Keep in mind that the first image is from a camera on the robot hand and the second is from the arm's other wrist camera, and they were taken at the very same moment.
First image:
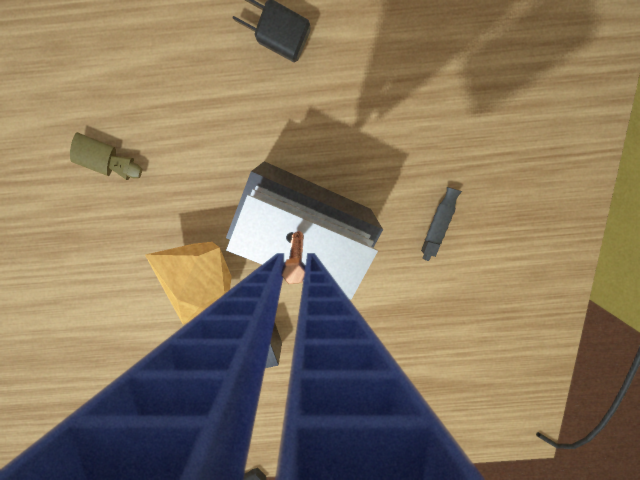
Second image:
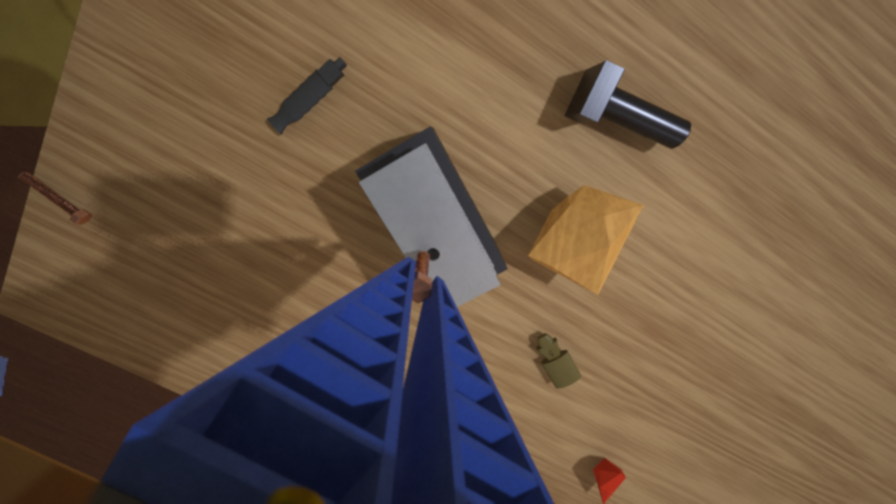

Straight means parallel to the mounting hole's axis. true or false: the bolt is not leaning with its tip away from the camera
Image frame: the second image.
false
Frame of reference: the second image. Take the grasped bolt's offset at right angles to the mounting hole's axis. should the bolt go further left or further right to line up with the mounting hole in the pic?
further right
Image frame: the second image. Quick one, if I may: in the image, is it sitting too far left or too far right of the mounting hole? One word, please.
left
